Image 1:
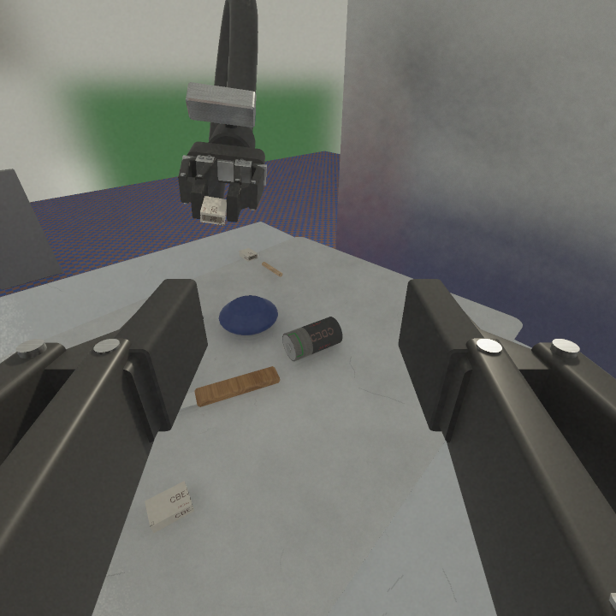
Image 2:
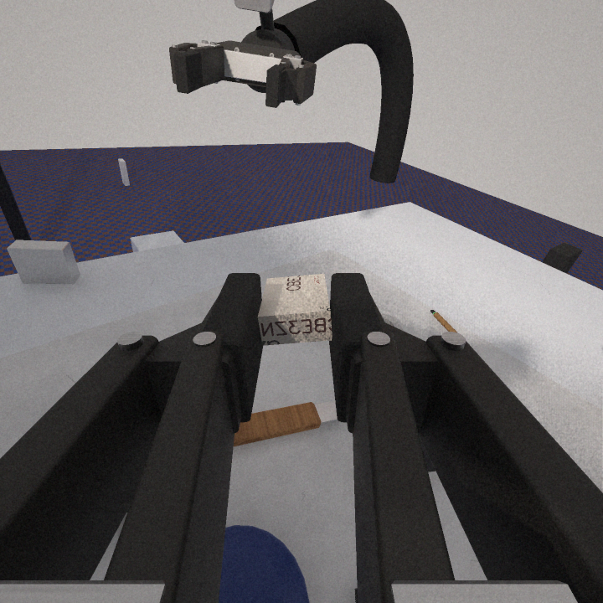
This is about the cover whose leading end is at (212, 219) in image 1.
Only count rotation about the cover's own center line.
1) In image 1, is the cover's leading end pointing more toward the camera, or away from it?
toward

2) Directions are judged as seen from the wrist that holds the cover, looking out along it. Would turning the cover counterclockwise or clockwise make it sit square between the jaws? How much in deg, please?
5° clockwise
